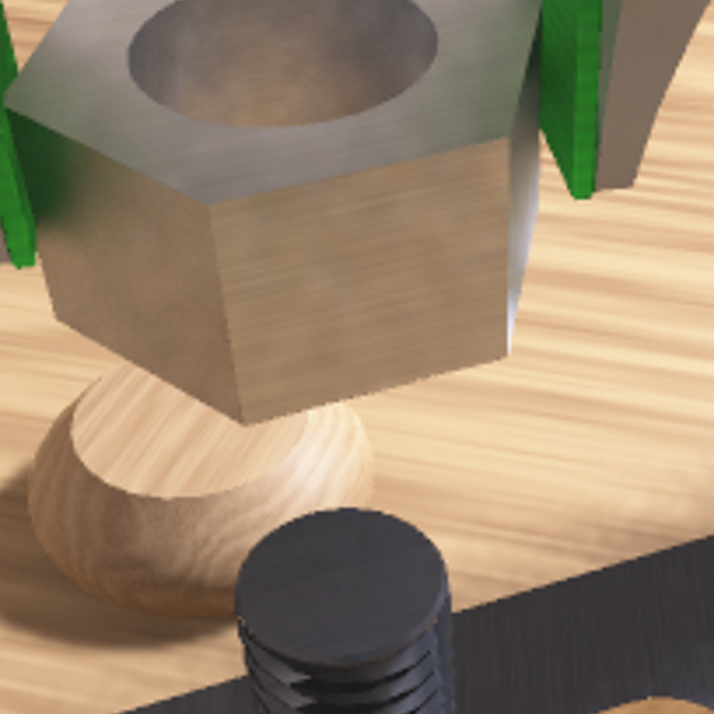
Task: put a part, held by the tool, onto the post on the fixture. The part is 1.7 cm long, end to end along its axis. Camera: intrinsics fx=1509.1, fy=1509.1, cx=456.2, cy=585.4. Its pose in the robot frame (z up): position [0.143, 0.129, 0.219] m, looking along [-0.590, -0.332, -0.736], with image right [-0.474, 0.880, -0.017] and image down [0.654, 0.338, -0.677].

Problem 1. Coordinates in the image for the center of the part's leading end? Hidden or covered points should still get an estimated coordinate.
(307, 263)

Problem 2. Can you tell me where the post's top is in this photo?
(341, 578)

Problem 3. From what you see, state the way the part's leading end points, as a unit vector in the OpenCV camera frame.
[0.02, 0.68, 0.74]

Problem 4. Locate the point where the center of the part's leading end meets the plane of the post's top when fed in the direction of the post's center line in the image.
(341, 578)

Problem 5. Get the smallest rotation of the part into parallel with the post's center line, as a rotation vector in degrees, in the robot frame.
[0, 0, 0]

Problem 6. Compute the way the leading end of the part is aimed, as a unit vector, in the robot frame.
[0.00, 0.00, -1.00]

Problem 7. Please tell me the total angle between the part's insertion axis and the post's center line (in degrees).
0 deg
